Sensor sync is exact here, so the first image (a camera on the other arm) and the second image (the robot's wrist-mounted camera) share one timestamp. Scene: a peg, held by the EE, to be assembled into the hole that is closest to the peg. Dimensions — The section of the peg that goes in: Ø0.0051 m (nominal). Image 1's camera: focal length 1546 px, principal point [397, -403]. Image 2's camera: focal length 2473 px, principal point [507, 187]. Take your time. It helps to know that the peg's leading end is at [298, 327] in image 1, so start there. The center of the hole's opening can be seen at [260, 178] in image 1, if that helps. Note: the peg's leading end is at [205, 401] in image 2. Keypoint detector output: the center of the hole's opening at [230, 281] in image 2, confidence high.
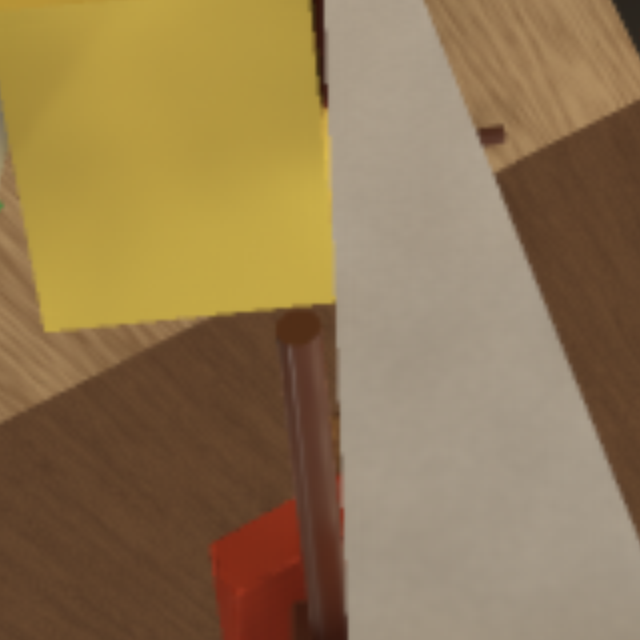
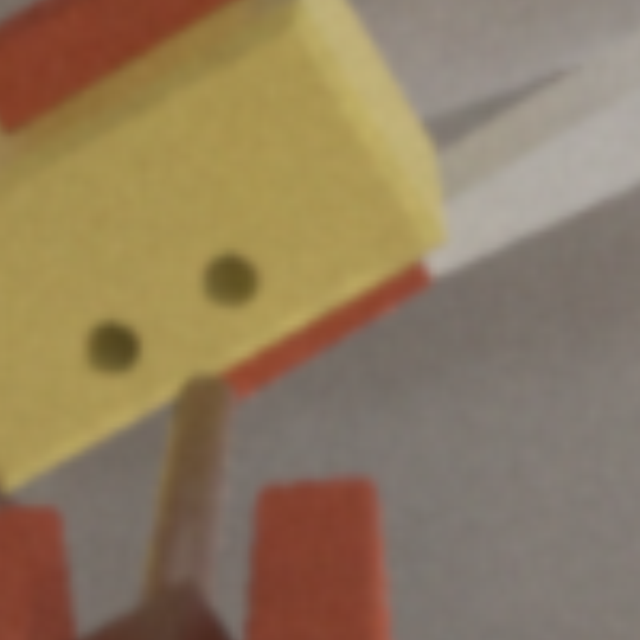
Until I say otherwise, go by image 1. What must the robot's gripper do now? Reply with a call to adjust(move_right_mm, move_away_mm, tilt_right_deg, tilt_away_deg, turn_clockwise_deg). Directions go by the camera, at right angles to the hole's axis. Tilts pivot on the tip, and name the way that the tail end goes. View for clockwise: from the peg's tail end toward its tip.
adjust(-2.3, -2.3, 0, 0, 0)
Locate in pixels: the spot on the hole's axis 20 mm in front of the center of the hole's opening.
[276, 324]
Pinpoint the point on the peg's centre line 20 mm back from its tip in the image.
[312, 458]
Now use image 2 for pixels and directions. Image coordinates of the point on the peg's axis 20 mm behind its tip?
[191, 493]
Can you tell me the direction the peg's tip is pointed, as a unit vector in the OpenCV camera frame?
[-0.07, -0.27, 0.96]
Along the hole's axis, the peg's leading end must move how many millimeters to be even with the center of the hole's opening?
23.4 mm
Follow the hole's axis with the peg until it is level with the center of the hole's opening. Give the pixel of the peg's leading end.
[218, 312]
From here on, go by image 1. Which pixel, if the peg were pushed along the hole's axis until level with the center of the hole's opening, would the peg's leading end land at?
[280, 159]
